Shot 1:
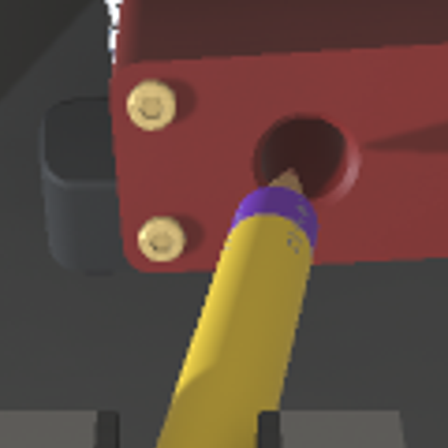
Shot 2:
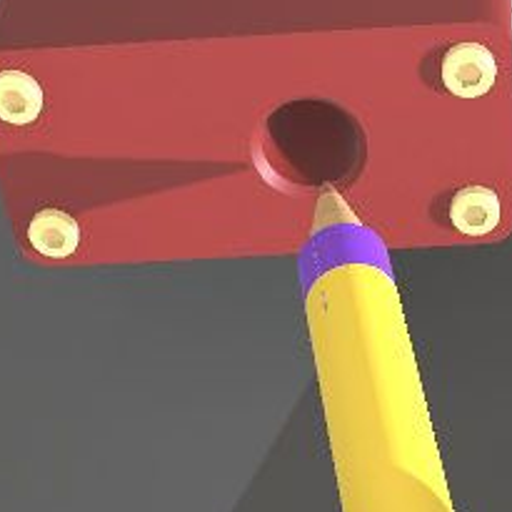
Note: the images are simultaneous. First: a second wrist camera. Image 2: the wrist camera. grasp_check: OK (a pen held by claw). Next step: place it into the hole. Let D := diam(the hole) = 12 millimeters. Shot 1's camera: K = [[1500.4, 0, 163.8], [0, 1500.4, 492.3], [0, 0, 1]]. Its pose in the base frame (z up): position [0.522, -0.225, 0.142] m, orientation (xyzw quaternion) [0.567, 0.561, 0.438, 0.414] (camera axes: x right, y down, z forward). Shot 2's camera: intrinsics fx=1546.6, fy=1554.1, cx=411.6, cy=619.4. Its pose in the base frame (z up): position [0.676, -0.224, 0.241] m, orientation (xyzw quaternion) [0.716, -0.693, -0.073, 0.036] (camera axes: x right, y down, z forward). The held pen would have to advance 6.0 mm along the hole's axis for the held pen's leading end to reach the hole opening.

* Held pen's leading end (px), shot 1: [291, 172]
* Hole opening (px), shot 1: [305, 163]
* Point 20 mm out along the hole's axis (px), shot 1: [316, 225]
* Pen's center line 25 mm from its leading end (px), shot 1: [267, 257]
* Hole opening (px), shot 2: [309, 149]
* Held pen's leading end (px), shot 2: [326, 185]
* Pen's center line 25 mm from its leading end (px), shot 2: [353, 308]
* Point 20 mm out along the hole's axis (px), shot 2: [299, 245]
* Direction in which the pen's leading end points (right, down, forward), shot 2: [-0.16, -0.73, 0.67]
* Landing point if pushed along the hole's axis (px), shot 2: [328, 157]
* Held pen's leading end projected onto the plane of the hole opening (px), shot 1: [288, 154]
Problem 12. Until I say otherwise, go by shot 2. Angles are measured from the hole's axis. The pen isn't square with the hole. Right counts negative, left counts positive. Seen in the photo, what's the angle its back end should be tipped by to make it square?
9.5°
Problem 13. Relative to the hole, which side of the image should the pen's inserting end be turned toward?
Right
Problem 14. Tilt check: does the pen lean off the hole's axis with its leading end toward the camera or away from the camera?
Away
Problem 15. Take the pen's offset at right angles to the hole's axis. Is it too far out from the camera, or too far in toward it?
Too far out from the camera, 1 mm.
